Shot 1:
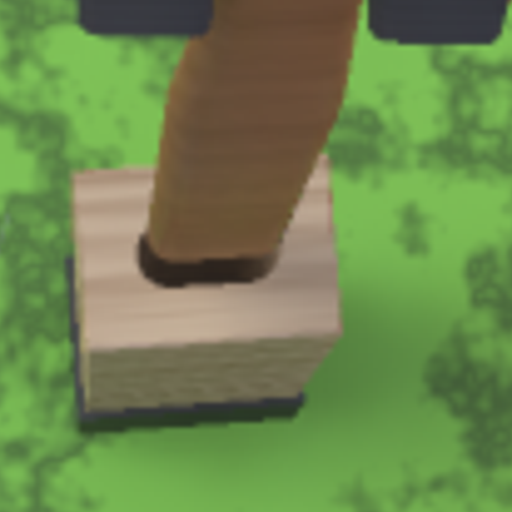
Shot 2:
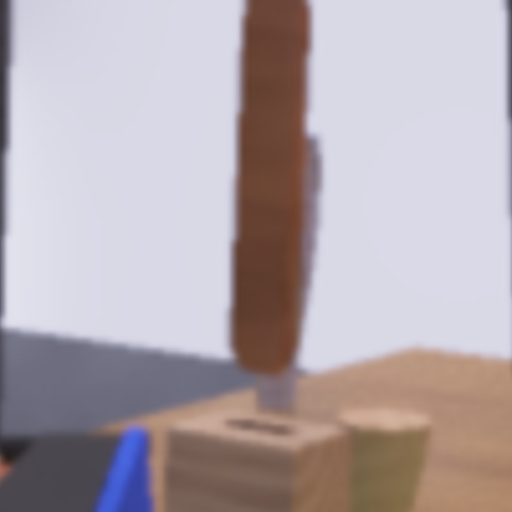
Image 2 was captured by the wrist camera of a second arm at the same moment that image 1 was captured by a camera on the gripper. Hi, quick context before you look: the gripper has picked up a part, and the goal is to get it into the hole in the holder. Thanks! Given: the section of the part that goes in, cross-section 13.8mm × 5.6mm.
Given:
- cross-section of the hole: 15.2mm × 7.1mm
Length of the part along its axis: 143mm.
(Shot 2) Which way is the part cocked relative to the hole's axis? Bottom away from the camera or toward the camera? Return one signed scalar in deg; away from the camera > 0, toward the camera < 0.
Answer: 0
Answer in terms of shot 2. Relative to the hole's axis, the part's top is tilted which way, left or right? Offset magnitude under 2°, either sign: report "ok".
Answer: ok
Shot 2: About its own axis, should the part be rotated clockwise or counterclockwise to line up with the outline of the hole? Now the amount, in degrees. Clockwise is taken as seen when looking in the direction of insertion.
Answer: 0°
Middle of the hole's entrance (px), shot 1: (208, 251)
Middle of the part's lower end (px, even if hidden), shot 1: (213, 237)
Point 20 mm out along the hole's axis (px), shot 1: (219, 214)
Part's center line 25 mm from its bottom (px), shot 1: (228, 186)
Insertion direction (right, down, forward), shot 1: [-0.06, -0.02, 1.00]
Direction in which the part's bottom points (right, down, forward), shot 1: [-0.06, -0.02, 1.00]
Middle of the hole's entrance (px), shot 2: (260, 426)
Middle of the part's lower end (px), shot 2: (261, 372)
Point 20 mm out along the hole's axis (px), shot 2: (265, 315)
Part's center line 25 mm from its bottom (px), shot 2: (267, 231)
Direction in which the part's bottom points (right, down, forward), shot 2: [-0.05, 1.00, 0.07]
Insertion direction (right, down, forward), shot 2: [-0.05, 1.00, 0.07]
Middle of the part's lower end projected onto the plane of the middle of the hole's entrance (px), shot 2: (259, 427)
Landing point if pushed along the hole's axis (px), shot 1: (208, 255)
